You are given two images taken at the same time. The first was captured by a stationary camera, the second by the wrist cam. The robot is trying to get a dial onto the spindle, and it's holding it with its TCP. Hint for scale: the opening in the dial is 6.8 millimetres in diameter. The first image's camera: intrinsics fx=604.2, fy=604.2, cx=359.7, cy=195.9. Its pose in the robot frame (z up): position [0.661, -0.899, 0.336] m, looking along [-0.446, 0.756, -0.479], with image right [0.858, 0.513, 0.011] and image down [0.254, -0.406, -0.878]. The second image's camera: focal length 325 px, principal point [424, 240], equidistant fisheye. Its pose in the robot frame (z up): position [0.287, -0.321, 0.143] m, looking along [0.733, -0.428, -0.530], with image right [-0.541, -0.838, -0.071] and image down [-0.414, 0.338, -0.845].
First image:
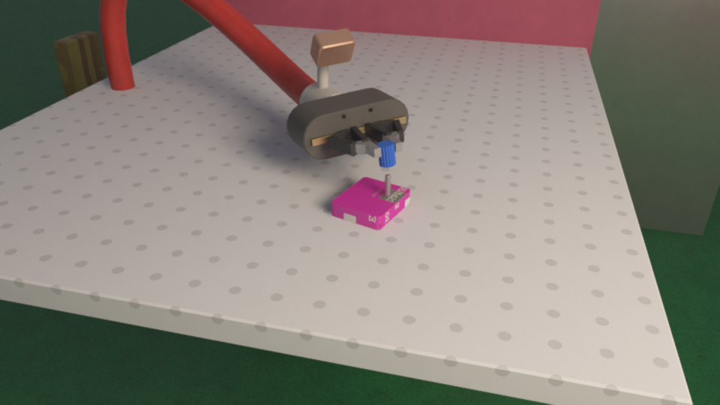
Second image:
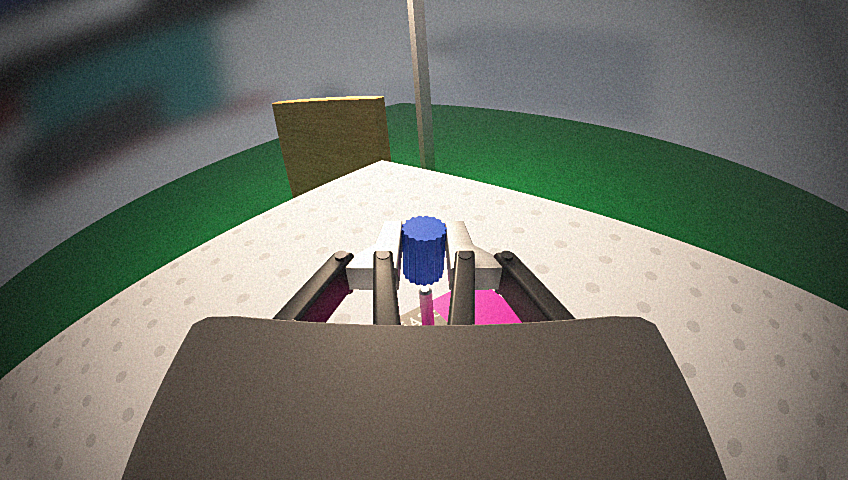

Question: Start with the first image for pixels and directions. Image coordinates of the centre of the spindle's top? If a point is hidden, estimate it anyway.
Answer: [388, 174]
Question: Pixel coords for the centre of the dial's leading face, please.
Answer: [387, 164]
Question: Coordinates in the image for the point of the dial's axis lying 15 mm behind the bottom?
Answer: [386, 151]
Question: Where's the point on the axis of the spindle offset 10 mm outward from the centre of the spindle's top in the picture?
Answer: [388, 166]
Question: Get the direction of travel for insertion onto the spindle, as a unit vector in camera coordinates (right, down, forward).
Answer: [-0.01, 0.88, 0.48]
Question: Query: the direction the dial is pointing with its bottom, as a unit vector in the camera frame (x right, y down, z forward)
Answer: [0.11, 0.89, 0.44]
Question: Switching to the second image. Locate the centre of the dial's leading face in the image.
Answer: [423, 271]
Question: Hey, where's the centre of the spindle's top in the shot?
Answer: [425, 288]
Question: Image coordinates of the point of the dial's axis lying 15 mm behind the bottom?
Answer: [423, 245]
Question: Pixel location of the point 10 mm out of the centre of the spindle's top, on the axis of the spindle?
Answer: [423, 272]
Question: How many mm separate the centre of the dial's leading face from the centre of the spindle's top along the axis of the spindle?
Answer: 12 mm
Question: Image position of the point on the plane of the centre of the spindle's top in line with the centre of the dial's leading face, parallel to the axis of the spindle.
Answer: [425, 291]
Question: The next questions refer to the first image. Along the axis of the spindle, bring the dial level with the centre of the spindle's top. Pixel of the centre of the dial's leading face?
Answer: [387, 174]
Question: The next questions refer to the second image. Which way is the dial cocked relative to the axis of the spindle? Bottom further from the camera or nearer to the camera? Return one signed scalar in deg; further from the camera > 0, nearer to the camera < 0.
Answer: +5
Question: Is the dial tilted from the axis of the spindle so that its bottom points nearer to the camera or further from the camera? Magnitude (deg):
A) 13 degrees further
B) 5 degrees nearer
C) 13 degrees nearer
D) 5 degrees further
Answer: D
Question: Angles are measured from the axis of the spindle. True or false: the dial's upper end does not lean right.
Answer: false
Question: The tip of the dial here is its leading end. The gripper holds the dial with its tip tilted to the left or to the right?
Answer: The tip is tilted to the left.
